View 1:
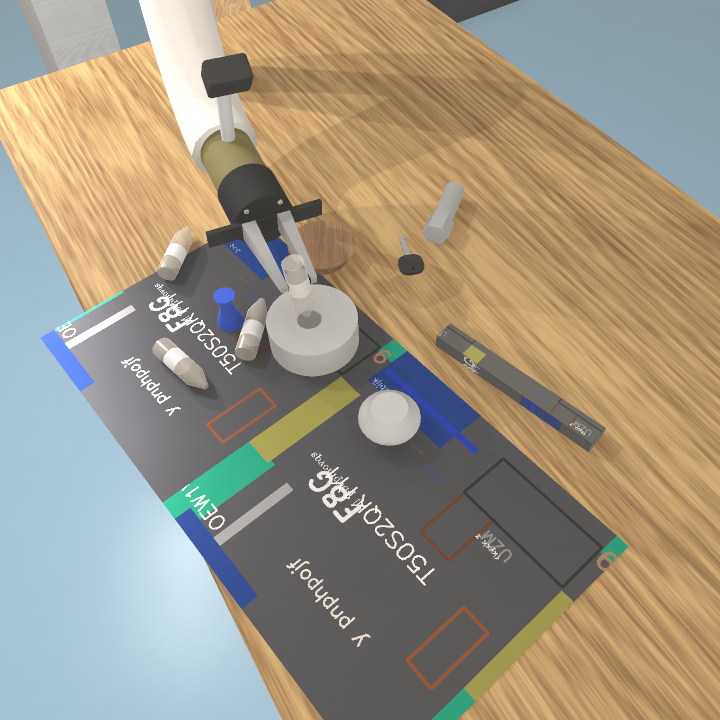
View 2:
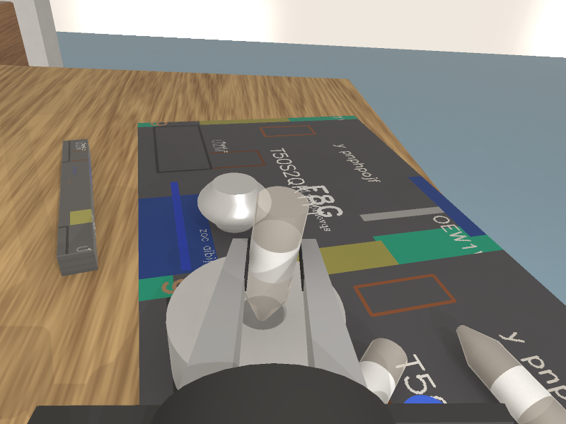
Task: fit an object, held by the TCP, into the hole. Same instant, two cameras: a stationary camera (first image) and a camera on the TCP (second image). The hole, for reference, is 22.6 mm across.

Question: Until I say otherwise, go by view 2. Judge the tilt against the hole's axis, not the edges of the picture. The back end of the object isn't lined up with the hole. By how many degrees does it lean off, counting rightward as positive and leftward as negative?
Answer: +4°
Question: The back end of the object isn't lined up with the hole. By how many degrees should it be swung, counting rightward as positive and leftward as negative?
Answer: -4°
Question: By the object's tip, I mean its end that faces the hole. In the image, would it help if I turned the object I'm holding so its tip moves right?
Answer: Yes
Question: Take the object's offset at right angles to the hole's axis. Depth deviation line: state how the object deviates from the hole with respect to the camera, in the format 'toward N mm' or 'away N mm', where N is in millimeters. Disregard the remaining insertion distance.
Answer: toward 4.4 mm
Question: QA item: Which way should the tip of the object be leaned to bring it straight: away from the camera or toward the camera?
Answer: The tip should be leaned 4° toward the camera.
